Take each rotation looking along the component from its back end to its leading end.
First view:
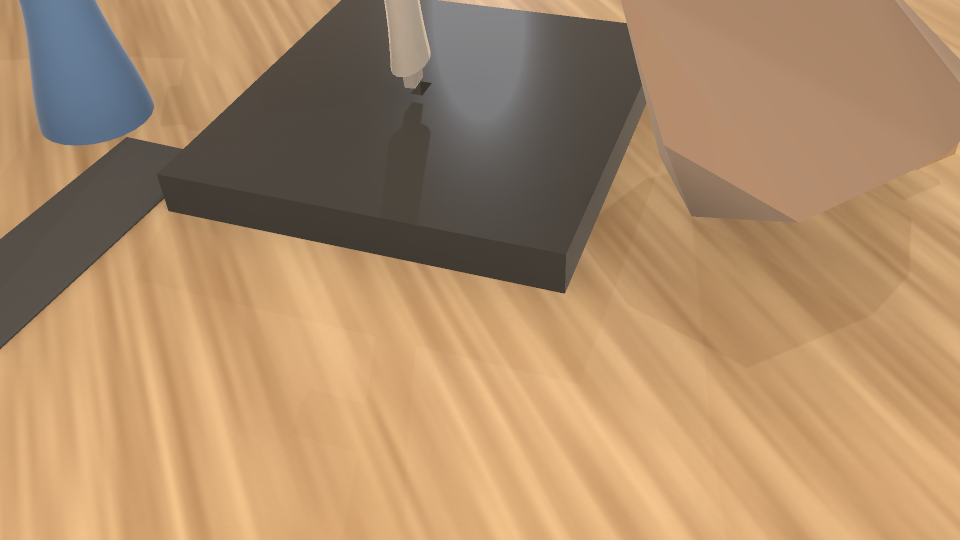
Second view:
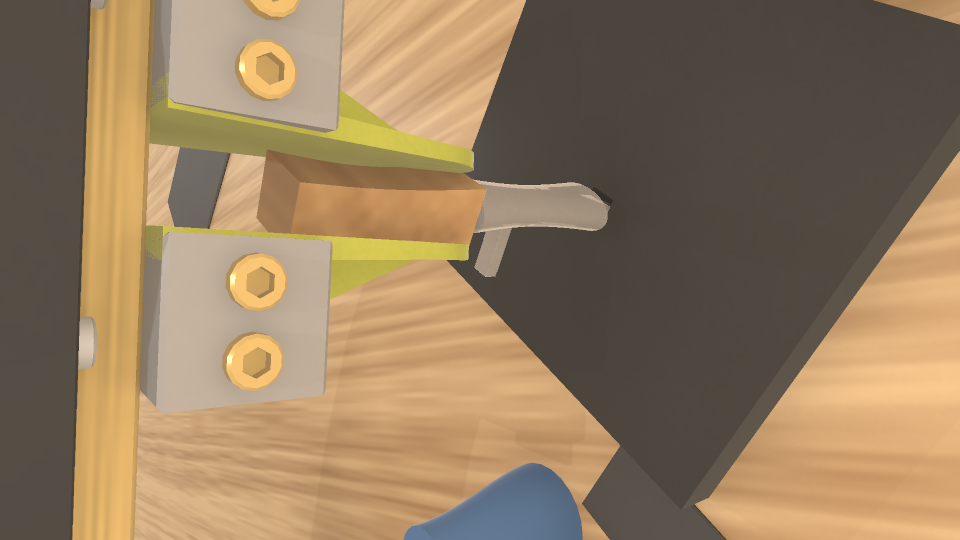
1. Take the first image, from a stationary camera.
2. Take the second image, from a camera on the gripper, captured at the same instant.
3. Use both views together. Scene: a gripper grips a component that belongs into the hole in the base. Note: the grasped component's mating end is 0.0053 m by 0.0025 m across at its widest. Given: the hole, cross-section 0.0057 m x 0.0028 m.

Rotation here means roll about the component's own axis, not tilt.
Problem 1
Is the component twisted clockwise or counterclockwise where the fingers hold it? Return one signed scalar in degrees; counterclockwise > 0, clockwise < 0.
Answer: -26
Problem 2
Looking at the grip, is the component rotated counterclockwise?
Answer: no
